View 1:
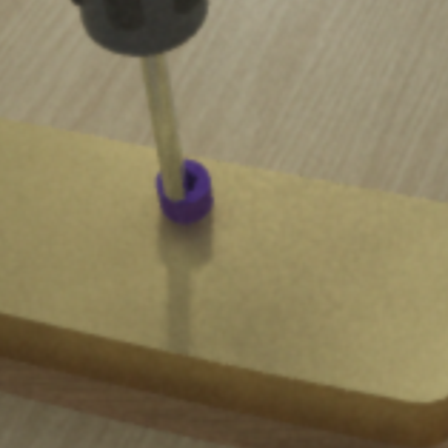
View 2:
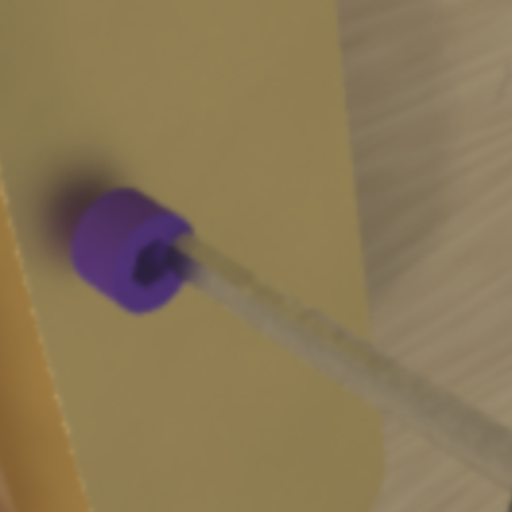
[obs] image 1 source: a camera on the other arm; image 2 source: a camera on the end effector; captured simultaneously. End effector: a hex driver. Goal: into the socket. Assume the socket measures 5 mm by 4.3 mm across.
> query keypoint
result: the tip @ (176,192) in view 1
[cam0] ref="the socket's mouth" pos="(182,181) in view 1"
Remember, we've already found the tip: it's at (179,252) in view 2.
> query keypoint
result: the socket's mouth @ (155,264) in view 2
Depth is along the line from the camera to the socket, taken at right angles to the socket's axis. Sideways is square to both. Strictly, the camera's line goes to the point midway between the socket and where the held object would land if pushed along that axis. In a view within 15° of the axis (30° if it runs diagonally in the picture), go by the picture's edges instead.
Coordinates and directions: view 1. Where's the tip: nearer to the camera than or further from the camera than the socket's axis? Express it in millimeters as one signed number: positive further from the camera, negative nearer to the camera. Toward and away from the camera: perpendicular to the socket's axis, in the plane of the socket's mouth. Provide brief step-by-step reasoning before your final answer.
View 1: tip at (176,192), socket at (182,181)
View 2: tip at (179,252), socket at (155,264)
Let g be the gap along the axis, d the offset away from view 1's camera, and s the offset to the right in view 1
s ≈ -1.4 mm
In view 1 it looks -1.8 mm out along the axis: 0.59 g + 0.81 d = -1.8
In view 2 it looks 1.3 mm out along the axis: 0.75 g - 0.1 d - 0.65 s = 1.3
Solving: g = 0.2 mm, d = -2.4 mm
Answer: -2.4

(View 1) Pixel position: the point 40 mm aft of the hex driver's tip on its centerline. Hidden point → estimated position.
(151,45)

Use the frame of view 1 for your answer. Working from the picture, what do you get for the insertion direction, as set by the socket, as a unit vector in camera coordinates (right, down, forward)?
[-0.01, 0.67, 0.74]

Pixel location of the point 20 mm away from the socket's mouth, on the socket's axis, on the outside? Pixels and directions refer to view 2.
(304,361)

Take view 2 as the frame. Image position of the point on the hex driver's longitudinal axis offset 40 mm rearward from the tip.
(503,456)

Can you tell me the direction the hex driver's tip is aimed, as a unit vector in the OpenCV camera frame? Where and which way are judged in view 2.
[-0.78, -0.39, 0.49]

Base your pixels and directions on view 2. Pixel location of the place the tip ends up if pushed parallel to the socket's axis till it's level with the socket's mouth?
(178,251)

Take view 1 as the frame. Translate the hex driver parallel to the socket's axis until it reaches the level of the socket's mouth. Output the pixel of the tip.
(177,193)
